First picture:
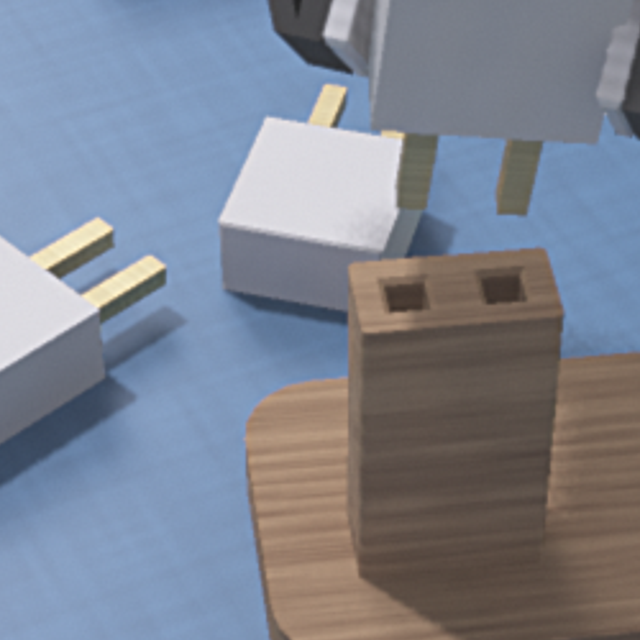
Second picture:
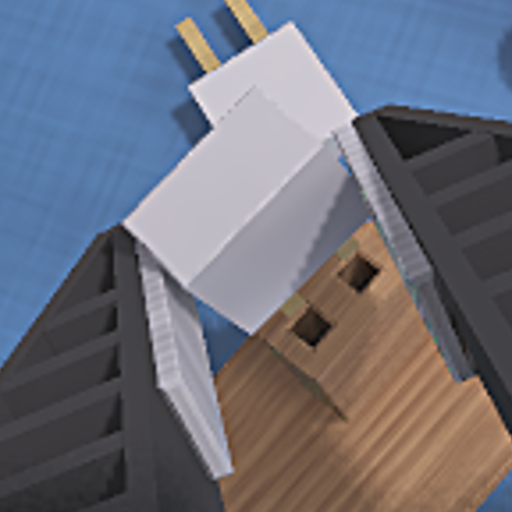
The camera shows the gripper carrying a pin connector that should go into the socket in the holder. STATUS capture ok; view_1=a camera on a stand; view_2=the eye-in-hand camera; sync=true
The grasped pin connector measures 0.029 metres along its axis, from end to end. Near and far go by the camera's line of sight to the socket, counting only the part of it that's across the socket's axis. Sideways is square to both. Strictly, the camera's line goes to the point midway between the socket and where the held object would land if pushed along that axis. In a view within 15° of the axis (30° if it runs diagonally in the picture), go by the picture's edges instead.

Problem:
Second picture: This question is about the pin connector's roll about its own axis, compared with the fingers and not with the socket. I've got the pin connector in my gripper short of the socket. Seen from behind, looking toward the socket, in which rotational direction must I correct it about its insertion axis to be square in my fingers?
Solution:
Clockwise

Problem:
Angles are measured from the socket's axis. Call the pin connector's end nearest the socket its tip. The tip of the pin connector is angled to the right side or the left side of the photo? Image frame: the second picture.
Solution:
It is angled to the right side.

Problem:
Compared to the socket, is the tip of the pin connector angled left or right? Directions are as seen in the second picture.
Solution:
Right.

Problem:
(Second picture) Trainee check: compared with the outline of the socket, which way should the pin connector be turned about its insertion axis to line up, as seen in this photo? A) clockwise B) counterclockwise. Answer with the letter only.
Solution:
B

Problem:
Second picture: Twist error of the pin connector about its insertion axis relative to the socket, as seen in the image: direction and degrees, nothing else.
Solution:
clockwise 6°

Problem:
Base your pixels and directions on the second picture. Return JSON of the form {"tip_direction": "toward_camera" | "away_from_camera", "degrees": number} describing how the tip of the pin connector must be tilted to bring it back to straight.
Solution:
{"tip_direction": "away_from_camera", "degrees": 5}

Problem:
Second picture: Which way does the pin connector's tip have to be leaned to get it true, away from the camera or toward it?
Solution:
Away
